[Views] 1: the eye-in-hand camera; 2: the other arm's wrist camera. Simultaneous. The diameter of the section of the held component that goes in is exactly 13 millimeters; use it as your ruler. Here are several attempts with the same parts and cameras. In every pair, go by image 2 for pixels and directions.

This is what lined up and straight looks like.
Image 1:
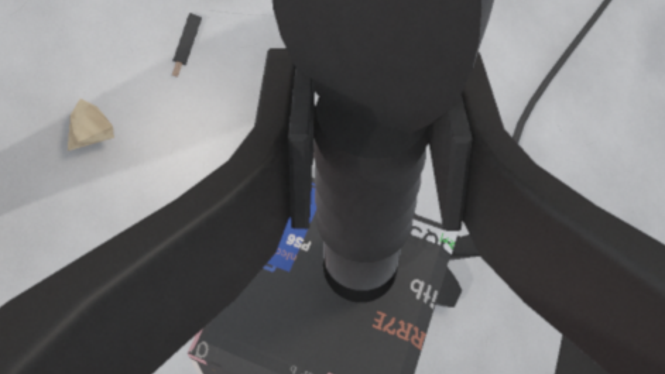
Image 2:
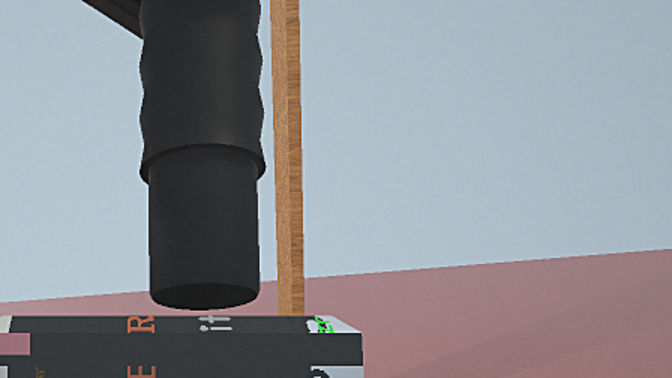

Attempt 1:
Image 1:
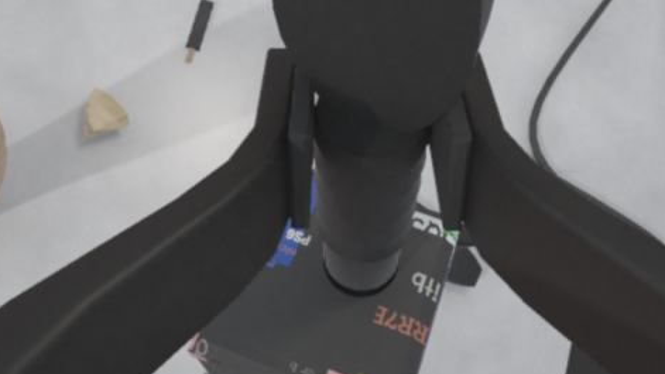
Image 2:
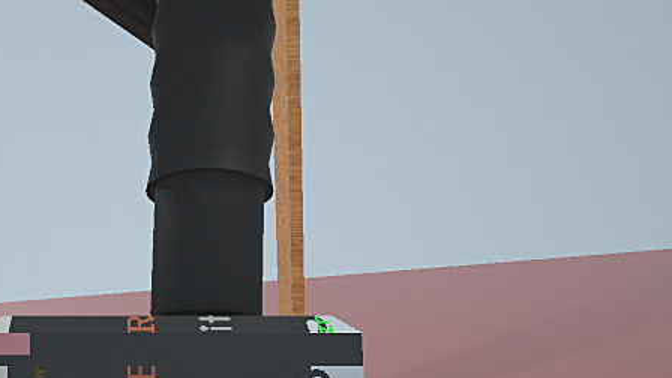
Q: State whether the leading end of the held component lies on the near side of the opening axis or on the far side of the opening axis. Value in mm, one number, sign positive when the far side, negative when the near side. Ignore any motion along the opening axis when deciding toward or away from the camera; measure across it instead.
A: 0
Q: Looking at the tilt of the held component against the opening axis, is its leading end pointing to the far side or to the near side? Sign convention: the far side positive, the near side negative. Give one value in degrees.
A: 1
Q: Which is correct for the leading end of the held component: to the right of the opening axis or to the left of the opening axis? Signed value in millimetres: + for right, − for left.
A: 0
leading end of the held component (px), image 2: (205, 321)
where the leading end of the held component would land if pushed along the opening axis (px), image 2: (205, 340)

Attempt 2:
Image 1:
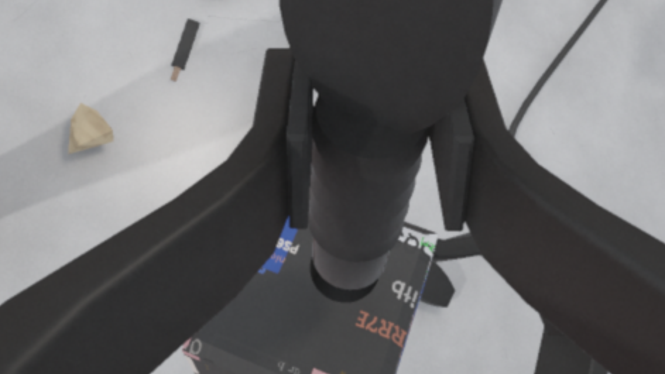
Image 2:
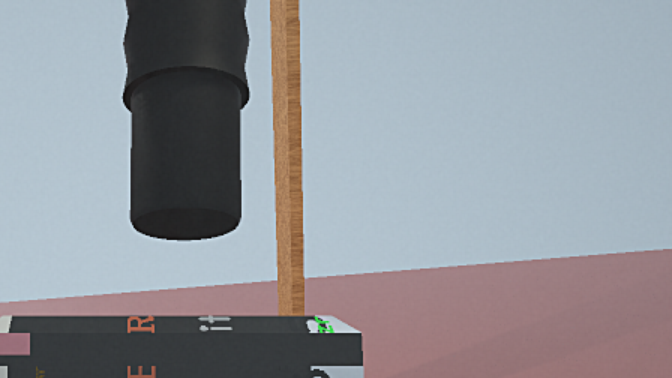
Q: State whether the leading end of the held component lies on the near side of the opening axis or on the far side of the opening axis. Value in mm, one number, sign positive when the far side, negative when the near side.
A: -2
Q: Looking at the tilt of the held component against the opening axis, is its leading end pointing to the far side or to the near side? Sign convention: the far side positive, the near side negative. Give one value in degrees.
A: 2
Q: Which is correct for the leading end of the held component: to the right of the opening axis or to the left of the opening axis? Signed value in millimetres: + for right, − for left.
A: -2
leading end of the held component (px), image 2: (185, 225)
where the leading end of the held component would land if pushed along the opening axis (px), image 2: (186, 338)

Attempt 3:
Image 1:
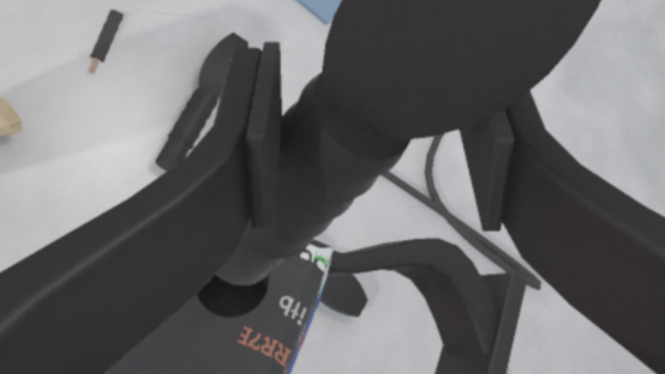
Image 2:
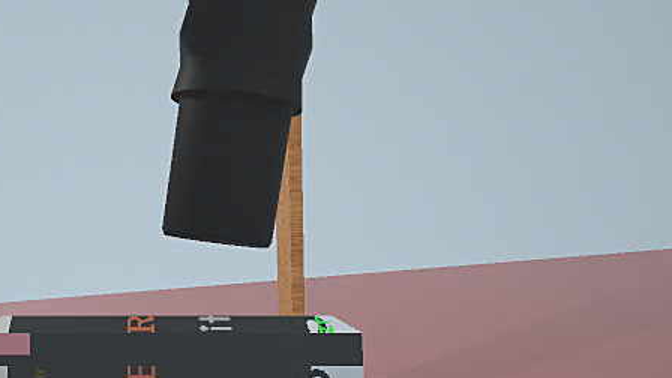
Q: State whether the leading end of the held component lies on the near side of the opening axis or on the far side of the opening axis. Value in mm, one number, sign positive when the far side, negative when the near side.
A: 0
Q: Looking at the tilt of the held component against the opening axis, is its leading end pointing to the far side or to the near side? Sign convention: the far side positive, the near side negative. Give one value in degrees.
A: 17
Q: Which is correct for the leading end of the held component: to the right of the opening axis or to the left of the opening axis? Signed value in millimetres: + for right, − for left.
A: 1
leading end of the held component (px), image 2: (215, 241)
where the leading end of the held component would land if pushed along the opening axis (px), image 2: (217, 339)

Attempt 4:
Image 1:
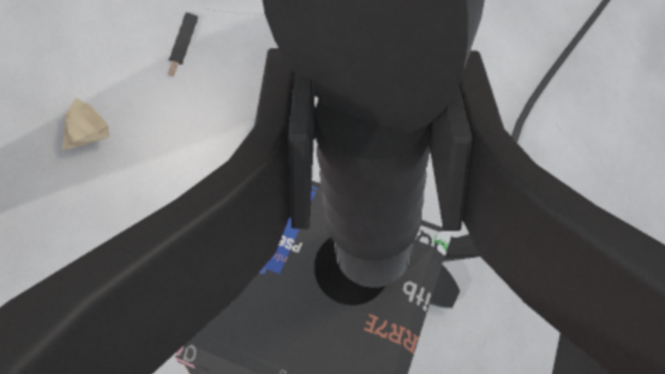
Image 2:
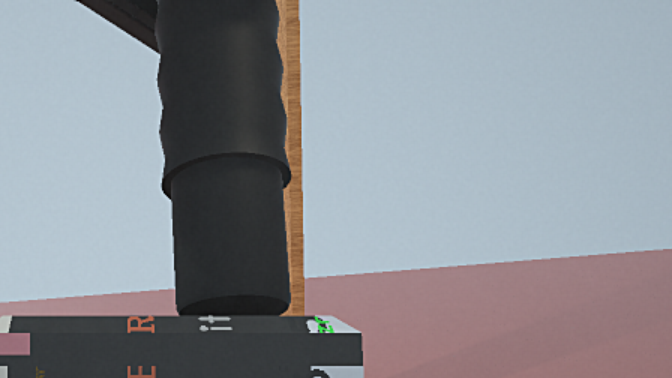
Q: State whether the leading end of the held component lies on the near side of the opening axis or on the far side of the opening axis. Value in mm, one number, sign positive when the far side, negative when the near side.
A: -2
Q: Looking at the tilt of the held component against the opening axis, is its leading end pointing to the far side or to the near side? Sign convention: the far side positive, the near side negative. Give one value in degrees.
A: -2
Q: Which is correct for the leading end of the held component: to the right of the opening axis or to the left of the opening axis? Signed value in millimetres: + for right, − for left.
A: 3
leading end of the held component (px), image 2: (233, 311)
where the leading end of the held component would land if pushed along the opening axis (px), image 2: (233, 335)
